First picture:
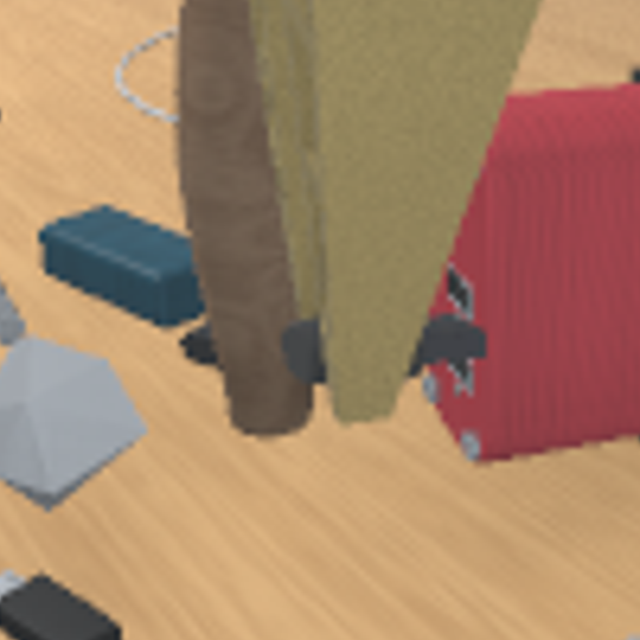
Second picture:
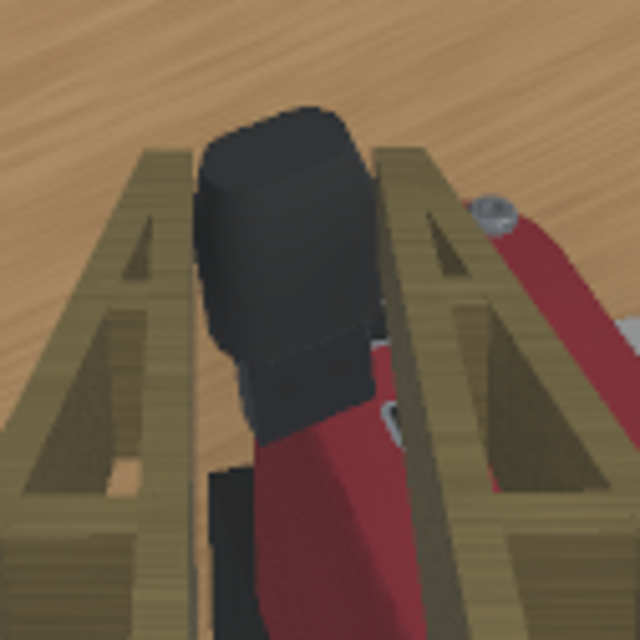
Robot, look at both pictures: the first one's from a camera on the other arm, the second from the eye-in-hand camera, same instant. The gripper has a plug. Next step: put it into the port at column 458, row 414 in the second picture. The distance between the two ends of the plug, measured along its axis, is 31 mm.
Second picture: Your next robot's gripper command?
Tilt the plug's tail end 5° right and 7° away from the camera, pivoting on its tip. Turn it 8° clockwise, as seen from its tail end. Move the plug 14 mm right and 4 mm away from the camera. Then guide it straight in.
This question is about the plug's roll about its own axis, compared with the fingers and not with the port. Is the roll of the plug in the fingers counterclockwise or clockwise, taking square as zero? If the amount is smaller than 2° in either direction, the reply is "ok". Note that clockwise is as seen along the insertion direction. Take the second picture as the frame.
Counterclockwise
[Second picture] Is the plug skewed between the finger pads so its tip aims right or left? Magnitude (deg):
Right, 5°
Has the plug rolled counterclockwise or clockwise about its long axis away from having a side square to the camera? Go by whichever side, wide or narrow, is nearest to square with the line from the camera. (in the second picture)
Counterclockwise
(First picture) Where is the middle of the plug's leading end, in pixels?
(470, 334)
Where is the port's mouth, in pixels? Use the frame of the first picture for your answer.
(459, 292)
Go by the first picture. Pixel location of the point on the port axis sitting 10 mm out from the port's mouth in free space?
(404, 299)
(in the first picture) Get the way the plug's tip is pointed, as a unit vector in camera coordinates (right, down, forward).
[0.87, -0.07, 0.50]
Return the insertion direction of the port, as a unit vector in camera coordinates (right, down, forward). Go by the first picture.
[0.93, -0.11, 0.36]
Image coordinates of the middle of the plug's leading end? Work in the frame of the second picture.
(309, 406)
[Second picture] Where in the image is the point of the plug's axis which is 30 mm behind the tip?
(275, 154)
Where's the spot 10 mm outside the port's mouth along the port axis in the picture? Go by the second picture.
(460, 325)
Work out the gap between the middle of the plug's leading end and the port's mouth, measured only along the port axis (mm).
3 mm
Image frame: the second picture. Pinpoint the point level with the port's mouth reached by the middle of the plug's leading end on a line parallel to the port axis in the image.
(309, 432)
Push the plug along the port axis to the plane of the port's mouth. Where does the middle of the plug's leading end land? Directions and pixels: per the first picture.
(486, 332)
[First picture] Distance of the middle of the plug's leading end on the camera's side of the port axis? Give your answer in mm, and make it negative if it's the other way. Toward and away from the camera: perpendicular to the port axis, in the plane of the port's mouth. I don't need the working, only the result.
12
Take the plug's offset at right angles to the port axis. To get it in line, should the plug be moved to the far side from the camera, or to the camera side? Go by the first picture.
To the far side from the camera, 12 mm.
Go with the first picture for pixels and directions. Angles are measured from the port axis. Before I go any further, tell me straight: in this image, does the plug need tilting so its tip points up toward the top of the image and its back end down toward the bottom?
Yes
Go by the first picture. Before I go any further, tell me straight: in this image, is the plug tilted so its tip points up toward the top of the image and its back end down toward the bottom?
No
